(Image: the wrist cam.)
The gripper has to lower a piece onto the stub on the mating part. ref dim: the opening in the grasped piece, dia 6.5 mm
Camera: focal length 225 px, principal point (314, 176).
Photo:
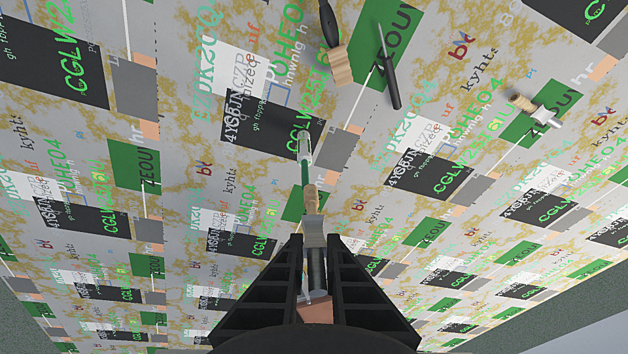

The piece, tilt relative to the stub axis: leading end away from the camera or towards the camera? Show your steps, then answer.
Leading end at (310, 188)
50 mm back along its center line: (314, 247)
If it were straight, that would be at (314, 243)
The difference has a component of 3.8 px away from the camera
At about 1.06 px/mm, that's 3.8 / 1.06 = 3.6 mm
Its tail end leans asin(3.6 / 50) = 4° that way, so its leading end points towards the camera
=> Towards
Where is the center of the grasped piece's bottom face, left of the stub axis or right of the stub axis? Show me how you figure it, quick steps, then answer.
Leading end at (310, 188), stub at (305, 187)
Gap along the axis ≈ 2.9 mm
Pushed straight on, it lands at (310, 186)
Its miss has a component of 4.8 px right
Scale that way ≈ 1.3 px/mm
Offset = 4.8 / 1.3 = 3.7 mm
=> Right
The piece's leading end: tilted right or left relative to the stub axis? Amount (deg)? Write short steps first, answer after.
Leading end at (310, 188)
50 mm back along its center line: (314, 247)
If it were straight, that would be at (314, 243)
The difference has a component of 0.5 px right
At about 1.71 px/mm, that's 0.5 / 1.71 = 0.3 mm
Its tail end leans asin(0.3 / 50) = 0° that way
=> 0°
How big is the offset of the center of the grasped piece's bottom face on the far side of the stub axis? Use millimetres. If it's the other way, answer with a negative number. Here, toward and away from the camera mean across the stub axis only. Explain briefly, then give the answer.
Leading end at (310, 188), stub at (305, 187)
Gap along the axis ≈ 2.9 mm
Pushed straight on, it lands at (310, 186)
Its miss has a component of 1.3 px towards the camera
Scale that way ≈ 1.01 px/mm
Offset = 1.3 / 1.01 = 1.3 mm
=> -1.3
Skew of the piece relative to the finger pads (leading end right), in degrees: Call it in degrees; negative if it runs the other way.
-4
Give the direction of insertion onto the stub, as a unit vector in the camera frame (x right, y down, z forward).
[-0.06, -0.60, 0.80]
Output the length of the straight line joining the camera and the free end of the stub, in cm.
17.4 cm
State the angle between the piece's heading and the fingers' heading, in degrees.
11°
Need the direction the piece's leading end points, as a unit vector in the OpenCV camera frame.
[-0.06, -0.65, 0.76]
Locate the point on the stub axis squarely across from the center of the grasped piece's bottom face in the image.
(305, 190)
